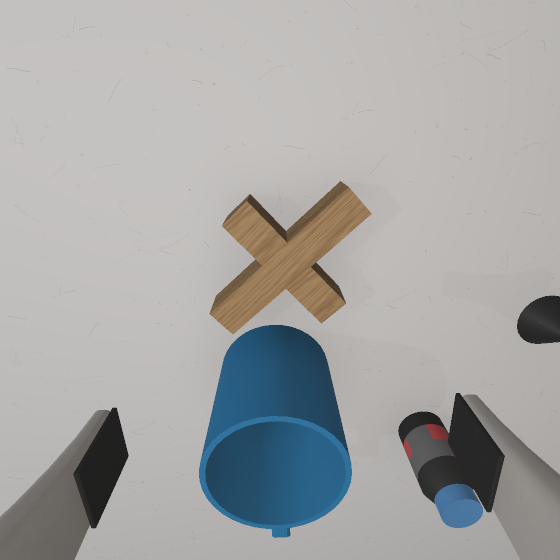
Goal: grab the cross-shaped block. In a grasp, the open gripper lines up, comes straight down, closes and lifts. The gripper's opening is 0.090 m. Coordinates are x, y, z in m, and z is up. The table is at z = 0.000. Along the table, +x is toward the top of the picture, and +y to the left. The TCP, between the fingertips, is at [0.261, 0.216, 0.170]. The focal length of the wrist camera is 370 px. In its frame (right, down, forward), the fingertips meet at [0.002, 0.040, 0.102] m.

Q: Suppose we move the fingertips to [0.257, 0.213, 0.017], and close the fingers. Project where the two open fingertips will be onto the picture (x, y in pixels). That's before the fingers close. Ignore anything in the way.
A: [215, 262] and [351, 257]

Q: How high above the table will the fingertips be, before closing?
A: 0.017 m

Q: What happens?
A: It's held firmly, and lifts cleanly.
